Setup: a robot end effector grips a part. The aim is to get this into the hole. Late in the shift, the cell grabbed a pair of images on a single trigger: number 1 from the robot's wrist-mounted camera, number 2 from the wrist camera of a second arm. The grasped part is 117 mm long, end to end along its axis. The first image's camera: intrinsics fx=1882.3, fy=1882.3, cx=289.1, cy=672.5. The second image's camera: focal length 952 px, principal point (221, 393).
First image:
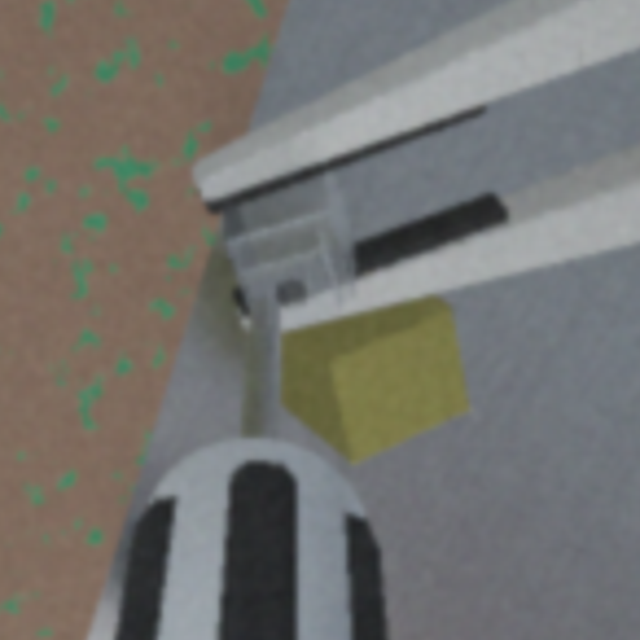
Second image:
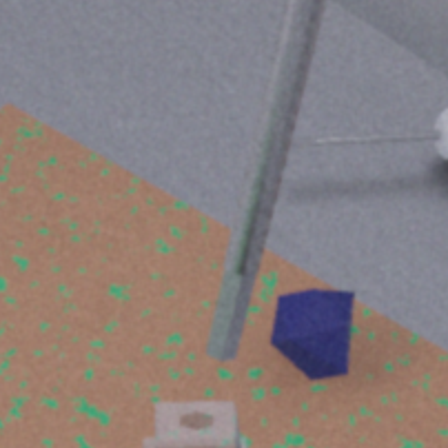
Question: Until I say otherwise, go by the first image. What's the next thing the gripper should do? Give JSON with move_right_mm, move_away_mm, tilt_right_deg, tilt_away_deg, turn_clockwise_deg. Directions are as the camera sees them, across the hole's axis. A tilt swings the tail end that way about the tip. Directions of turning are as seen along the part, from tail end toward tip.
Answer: {"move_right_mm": 3.0, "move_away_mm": 1.7, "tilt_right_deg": 1, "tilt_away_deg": 12, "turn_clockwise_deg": -1}
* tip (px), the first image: (264, 311)
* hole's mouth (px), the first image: (291, 294)
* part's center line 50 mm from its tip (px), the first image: (257, 490)
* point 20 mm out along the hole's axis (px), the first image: (293, 388)
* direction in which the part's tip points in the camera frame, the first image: [0.00, -0.48, 0.88]
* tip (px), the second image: (220, 354)
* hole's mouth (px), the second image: (196, 420)
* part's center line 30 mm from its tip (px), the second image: (289, 68)
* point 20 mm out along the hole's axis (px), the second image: (196, 240)
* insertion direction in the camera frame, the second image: [-0.01, 0.89, 0.45]
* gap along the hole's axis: 6.7 mm
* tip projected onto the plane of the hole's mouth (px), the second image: (219, 409)
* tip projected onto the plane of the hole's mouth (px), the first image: (264, 281)

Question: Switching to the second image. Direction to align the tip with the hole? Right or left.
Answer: left

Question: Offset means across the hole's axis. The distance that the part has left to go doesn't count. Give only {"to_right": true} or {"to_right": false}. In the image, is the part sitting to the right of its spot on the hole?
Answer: {"to_right": true}
